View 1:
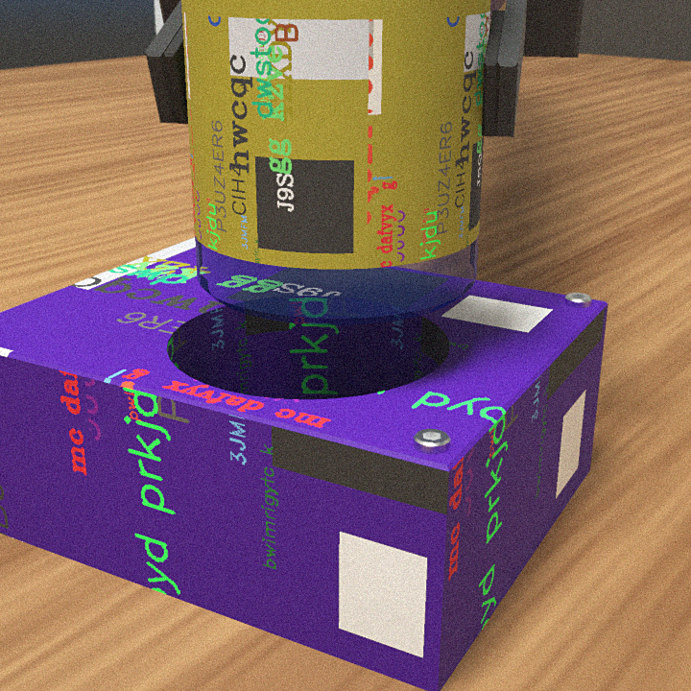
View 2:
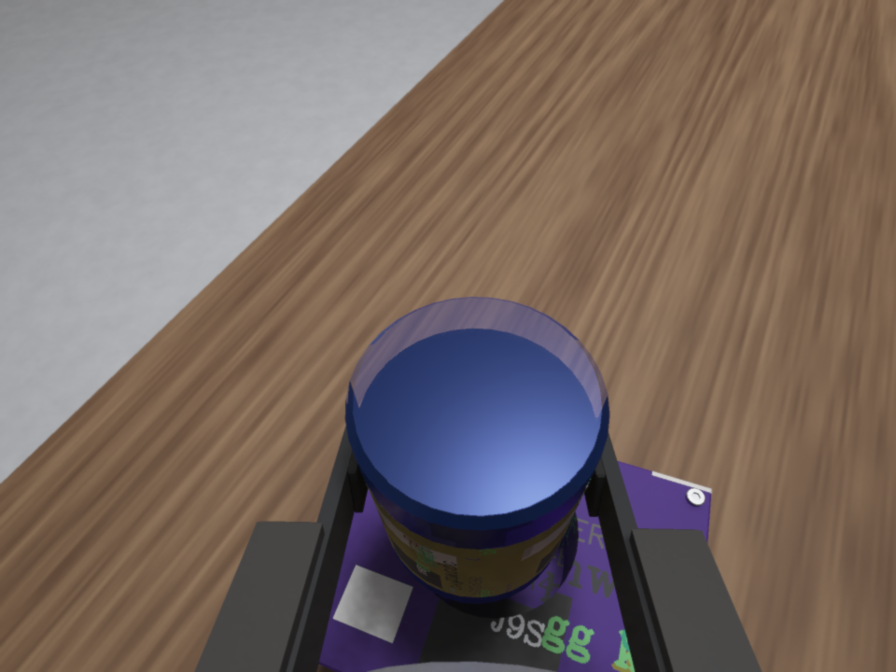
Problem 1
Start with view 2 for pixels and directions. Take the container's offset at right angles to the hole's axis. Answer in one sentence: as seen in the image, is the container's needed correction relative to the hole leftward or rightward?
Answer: Its needed correction is rightward.
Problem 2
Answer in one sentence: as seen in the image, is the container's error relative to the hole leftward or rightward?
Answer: Its error is leftward.
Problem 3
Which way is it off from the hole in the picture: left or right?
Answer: Left
